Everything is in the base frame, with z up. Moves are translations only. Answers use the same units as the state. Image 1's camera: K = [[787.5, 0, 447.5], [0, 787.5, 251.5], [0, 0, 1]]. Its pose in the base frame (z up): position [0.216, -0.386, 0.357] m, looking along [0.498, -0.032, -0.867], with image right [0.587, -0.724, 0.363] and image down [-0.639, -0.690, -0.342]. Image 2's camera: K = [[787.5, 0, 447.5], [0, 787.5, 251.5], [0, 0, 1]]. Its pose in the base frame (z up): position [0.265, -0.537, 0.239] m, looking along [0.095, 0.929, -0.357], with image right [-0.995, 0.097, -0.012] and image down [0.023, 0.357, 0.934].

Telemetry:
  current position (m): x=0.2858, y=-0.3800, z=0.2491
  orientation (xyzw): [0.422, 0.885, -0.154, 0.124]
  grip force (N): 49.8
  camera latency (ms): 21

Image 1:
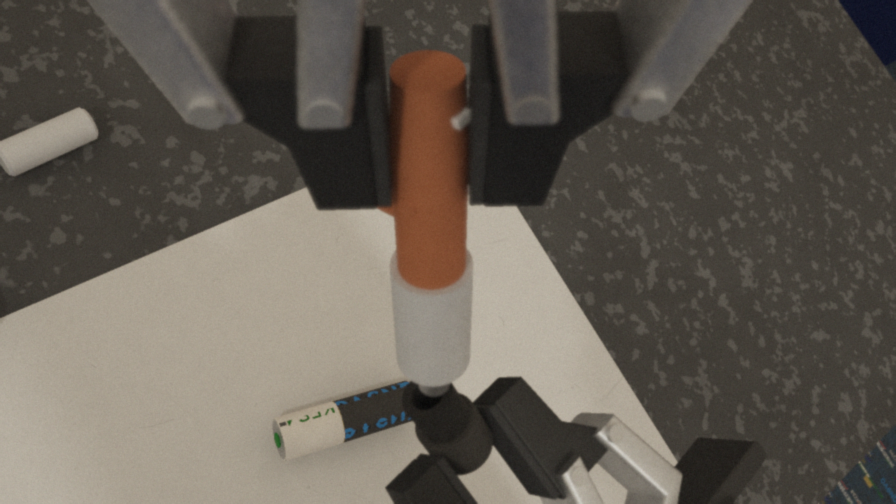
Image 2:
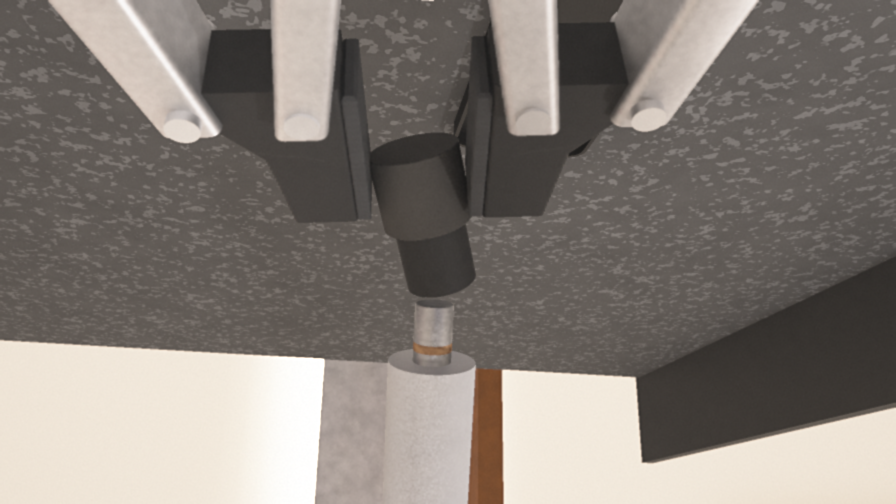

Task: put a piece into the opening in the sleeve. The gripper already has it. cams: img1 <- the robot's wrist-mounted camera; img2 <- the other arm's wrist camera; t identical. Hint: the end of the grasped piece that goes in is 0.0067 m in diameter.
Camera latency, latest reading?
21 ms

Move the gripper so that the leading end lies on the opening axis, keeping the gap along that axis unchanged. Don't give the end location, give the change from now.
x=-0.0016, y=0.0014, z=-0.0018
